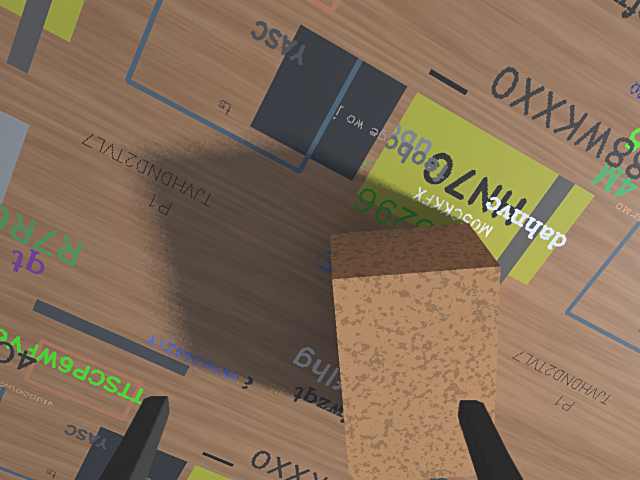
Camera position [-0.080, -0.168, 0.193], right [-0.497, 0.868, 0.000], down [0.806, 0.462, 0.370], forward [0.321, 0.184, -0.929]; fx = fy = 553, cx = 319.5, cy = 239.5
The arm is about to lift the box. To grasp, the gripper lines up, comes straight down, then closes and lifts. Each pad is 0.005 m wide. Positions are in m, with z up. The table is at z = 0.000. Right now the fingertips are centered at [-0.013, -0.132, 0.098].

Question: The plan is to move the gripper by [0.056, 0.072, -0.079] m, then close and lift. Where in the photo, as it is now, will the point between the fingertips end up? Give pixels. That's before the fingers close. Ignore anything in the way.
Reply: [402, 450]

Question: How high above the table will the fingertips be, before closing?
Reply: 0.019 m

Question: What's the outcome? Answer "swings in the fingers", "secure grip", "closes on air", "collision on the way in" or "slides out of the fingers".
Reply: slides out of the fingers

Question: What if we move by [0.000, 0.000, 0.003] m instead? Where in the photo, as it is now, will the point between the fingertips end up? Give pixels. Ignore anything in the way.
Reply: [313, 415]

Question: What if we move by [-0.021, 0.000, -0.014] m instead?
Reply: [360, 298]

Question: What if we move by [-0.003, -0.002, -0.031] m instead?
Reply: [315, 319]
